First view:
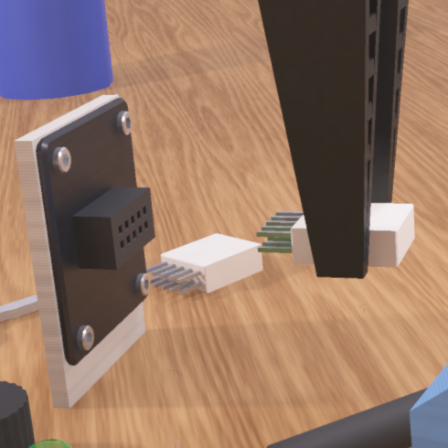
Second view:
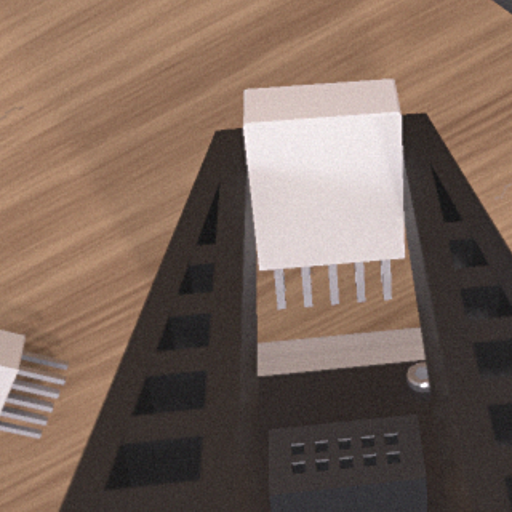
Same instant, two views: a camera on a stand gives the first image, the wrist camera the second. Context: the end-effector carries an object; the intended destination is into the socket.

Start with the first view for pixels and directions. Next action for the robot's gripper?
It's lined up and straight, so push it straight in.
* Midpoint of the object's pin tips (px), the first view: x=267, y=231
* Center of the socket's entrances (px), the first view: x=133, y=227
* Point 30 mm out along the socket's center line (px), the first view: x=259, y=230
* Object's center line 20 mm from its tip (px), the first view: x=356, y=233
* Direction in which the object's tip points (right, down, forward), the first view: [-0.96, -0.04, 0.29]
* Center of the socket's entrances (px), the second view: x=345, y=453
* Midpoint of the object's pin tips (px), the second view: x=334, y=292
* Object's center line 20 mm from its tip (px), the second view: x=326, y=172
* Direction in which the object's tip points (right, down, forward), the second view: [0.01, 0.84, 0.54]
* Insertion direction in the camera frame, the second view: [0.02, 0.84, 0.54]
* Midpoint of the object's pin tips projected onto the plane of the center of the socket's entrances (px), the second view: x=346, y=453
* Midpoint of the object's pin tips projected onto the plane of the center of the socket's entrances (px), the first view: x=133, y=227
